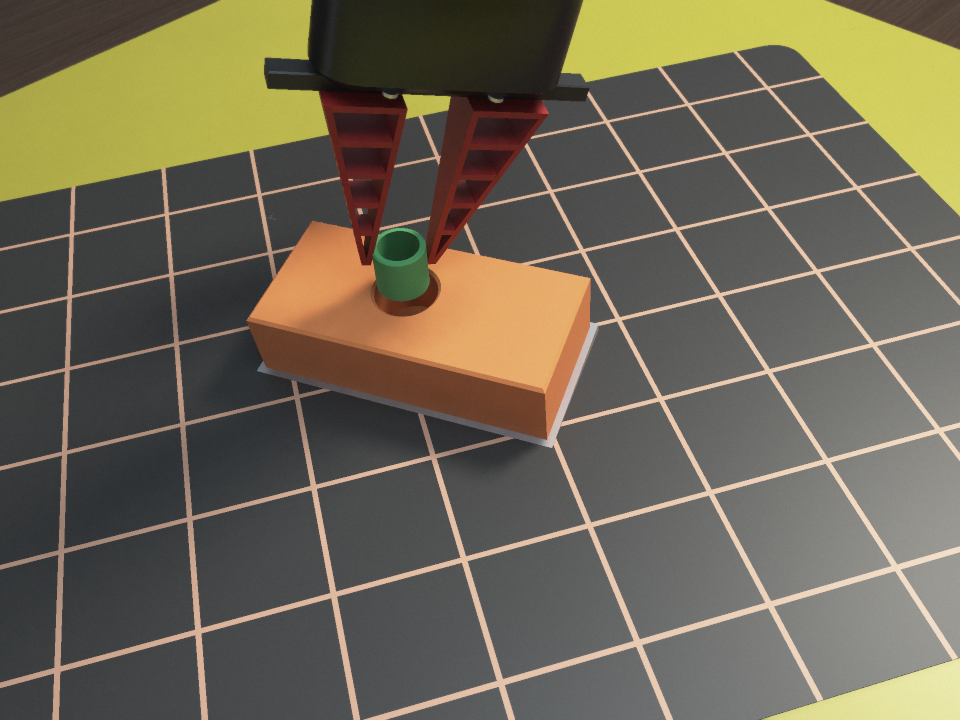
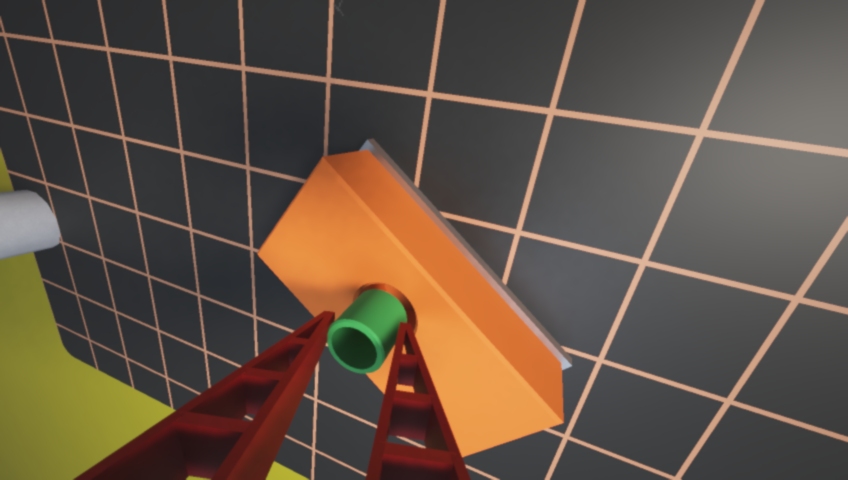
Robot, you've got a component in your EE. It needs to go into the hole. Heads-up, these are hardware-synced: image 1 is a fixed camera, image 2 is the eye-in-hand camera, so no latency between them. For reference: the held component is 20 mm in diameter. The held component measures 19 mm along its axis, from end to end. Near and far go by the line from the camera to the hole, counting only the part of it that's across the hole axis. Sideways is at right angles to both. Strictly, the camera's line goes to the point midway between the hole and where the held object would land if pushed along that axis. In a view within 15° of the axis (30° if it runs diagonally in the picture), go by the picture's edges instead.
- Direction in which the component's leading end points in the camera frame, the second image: [0.31, -0.35, 0.88]
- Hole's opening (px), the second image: [383, 315]
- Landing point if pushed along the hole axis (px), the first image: [404, 286]
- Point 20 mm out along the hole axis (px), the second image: [353, 350]
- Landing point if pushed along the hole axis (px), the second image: [383, 310]
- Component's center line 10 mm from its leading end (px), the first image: [400, 263]
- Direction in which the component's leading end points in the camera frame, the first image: [0.03, 0.63, 0.78]
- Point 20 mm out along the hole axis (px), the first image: [397, 252]
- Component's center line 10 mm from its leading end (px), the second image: [367, 330]
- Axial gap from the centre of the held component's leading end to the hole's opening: 2.4 mm
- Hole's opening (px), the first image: [405, 289]
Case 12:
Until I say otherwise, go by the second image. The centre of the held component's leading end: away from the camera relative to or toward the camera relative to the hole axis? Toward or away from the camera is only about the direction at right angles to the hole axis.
Toward
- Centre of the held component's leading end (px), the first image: [403, 281]
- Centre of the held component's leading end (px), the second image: [380, 313]
